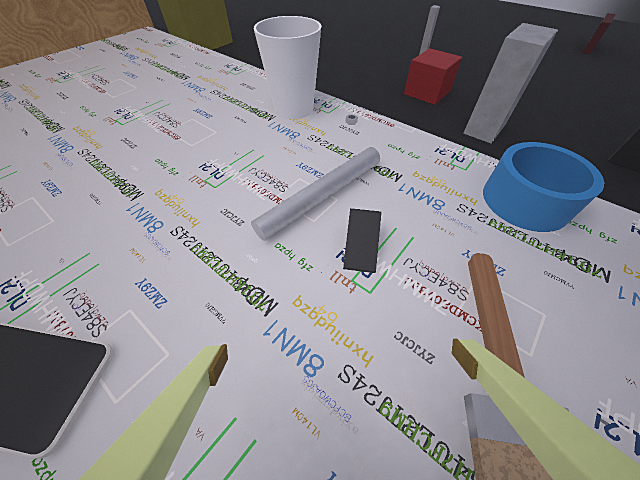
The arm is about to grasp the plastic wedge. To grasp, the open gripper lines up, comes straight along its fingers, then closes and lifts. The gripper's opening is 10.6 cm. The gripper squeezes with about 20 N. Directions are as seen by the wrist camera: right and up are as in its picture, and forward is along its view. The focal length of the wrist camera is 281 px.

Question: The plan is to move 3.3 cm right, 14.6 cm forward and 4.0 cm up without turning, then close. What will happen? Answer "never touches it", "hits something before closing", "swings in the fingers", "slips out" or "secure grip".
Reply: secure grip

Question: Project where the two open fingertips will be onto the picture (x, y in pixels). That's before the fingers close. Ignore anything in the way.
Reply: (309, 252) and (416, 249)

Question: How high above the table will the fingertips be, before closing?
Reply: 0.8 cm

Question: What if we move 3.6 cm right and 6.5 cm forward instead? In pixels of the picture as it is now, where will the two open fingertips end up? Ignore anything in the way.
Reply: (309, 314) and (459, 311)

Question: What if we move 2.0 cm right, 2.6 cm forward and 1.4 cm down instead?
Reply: (277, 357) and (464, 353)

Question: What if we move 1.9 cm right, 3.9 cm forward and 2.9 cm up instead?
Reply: (280, 277) and (453, 274)

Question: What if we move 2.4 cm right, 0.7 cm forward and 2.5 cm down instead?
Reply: (279, 396) and (491, 390)

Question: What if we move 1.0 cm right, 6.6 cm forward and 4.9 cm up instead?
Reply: (273, 244) and (422, 241)

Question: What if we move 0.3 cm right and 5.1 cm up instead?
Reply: (233, 243) and (457, 239)

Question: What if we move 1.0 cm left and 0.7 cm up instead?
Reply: (206, 336) and (431, 331)

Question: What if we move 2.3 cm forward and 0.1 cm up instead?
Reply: (241, 332) and (432, 328)
